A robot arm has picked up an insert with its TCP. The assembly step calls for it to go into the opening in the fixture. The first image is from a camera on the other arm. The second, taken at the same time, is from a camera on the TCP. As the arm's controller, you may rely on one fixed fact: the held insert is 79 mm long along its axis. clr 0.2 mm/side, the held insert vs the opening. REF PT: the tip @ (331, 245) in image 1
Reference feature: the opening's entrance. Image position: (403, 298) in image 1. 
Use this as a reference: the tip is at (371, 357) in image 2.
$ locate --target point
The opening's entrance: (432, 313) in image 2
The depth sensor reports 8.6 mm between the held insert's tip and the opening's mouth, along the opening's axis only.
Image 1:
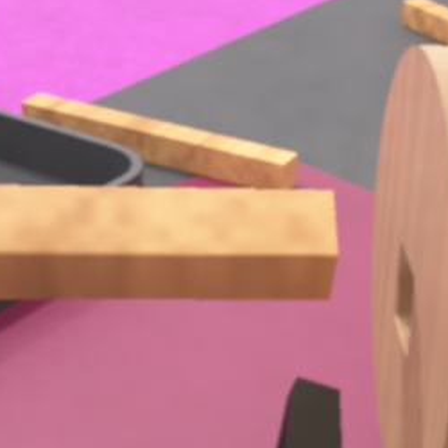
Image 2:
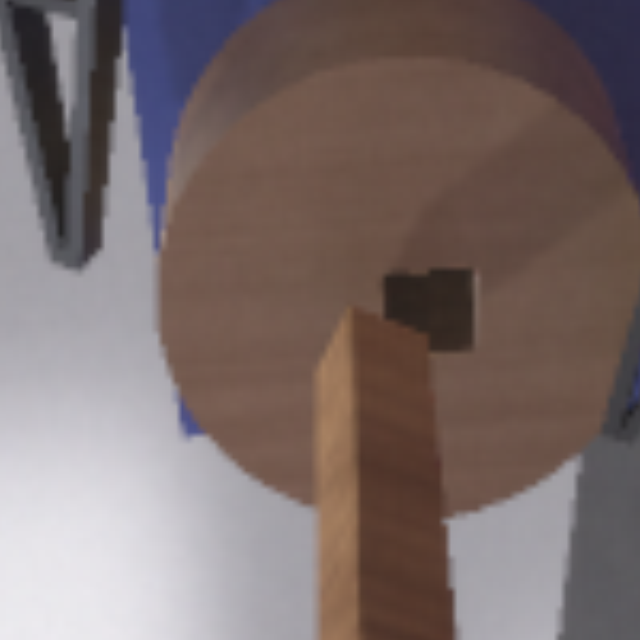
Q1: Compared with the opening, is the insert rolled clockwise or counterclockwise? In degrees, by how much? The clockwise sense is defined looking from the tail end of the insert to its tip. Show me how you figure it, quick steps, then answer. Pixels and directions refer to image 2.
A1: Across its tip, its midline runs from (331, 341) to (411, 373)
Matched to the opening, that would run from (327, 361) to (415, 353)
So it's rolled about 29° clockwise
So: clockwise, 29°
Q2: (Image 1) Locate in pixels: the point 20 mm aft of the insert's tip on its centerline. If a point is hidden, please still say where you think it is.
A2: (144, 244)
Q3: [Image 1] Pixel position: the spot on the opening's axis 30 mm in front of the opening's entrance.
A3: (130, 297)
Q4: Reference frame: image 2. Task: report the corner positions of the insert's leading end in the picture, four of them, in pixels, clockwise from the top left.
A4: (349, 303), (429, 336), (392, 409), (313, 378)
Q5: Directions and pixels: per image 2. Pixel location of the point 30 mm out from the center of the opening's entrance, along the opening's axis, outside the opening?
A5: (446, 459)
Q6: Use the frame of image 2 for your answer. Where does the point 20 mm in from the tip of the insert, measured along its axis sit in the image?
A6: (376, 457)
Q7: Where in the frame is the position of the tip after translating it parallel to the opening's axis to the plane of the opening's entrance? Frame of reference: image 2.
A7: (369, 319)
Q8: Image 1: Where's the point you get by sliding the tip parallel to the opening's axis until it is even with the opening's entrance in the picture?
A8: (408, 246)
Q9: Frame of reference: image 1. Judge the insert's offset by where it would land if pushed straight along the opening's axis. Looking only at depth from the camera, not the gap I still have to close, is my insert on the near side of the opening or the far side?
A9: It's on the near side.
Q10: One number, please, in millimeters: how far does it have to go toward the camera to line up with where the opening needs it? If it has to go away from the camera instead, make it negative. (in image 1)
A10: -2.9 mm
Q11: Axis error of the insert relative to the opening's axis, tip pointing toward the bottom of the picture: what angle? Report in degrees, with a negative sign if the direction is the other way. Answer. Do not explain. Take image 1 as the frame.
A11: 0
